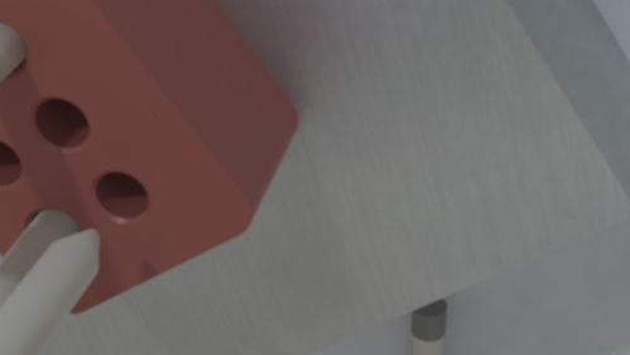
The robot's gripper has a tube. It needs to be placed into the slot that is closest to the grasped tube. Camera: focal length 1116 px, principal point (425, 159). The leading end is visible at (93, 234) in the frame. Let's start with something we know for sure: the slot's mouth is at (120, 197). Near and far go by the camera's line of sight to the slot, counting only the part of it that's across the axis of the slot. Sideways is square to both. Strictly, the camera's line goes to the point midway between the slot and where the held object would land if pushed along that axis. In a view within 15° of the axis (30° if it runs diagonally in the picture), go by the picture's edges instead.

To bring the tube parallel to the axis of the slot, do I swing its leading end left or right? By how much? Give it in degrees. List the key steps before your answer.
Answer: Leading end at (93, 234)
30 mm back along its center line: (3, 352)
If it were straight, that would be at (9, 352)
The difference has a component of 5.5 px left
At about 7.3 px/mm, that's 5.5 / 7.3 = 0.8 mm
Its tail end leans asin(0.8 / 30) = 2° that way, so its leading end points right
=> Left, 2°
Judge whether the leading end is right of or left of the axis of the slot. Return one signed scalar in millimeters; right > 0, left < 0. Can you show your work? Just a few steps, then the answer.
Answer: Leading end at (93, 234), slot at (120, 197)
Gap along the axis ≈ 11.4 mm
Pushed straight in, it lands at (118, 197)
Its miss has a component of 1.3 px left
Scale that way ≈ 5.94 px/mm
Offset = 1.3 / 5.94 = 0.2 mm
=> -0.2
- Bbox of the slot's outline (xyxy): [94, 174, 146, 220]
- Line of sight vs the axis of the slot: 39°
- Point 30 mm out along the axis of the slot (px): (45, 303)
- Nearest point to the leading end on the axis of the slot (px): (94, 234)
